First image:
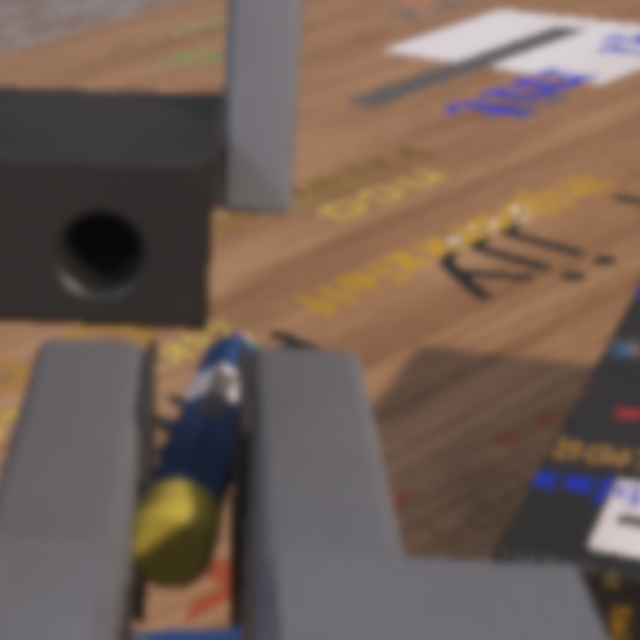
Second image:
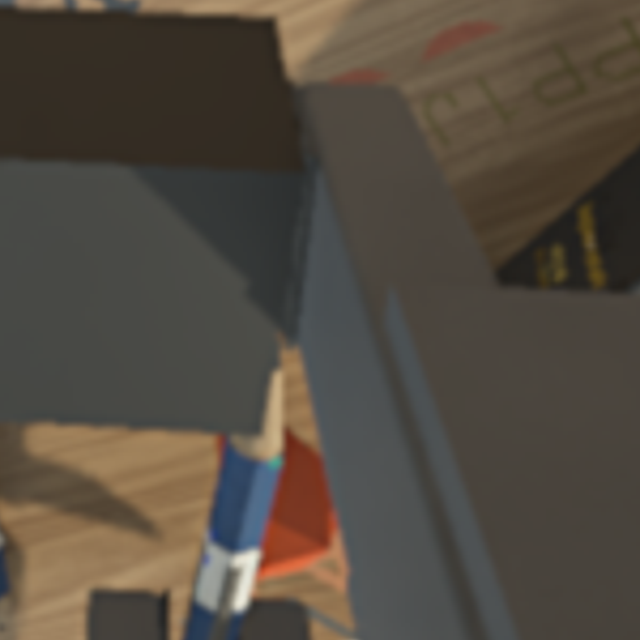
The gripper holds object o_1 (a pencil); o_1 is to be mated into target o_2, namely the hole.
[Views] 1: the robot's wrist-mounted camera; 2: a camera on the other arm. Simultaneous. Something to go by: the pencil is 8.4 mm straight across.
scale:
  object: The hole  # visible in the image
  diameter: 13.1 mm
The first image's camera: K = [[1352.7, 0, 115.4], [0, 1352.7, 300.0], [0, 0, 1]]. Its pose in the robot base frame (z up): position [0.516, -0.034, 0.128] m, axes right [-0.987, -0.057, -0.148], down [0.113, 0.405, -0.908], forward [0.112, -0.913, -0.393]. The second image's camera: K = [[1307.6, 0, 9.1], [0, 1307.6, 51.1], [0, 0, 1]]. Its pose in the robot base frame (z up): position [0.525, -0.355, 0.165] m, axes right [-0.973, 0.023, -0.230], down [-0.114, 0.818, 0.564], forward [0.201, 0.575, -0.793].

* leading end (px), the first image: (243, 330)
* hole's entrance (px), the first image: (100, 255)
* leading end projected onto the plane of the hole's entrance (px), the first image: (243, 311)
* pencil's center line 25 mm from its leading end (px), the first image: (228, 374)
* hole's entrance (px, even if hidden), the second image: (112, 335)
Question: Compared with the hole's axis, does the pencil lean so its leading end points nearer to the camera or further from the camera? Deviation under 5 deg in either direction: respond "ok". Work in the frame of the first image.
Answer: further
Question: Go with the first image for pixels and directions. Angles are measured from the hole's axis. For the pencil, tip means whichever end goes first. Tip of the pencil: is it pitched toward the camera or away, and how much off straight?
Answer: Away, 9°
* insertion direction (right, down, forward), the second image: [0.00, -0.83, -0.55]
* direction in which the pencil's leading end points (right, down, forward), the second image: [0.11, -0.90, -0.41]
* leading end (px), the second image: (279, 340)
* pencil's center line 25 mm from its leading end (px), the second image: (245, 483)
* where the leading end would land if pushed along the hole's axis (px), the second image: (286, 297)
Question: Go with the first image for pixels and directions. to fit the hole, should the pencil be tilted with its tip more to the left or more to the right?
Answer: left
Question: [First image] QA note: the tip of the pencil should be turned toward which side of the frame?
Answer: Left
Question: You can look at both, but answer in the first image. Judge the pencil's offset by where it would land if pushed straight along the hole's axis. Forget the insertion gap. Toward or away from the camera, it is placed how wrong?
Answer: Too far away from the camera
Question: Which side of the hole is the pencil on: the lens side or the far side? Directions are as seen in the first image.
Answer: the far side
